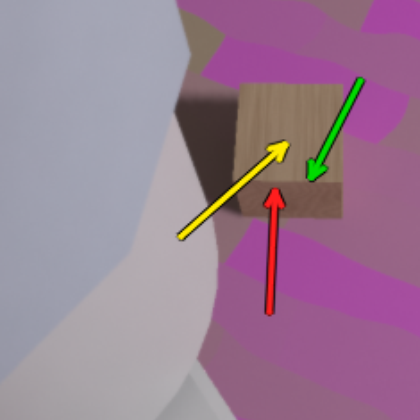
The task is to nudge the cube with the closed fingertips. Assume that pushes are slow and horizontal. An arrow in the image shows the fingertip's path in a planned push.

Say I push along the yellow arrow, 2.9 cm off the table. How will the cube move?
It slides along with almost no turn.
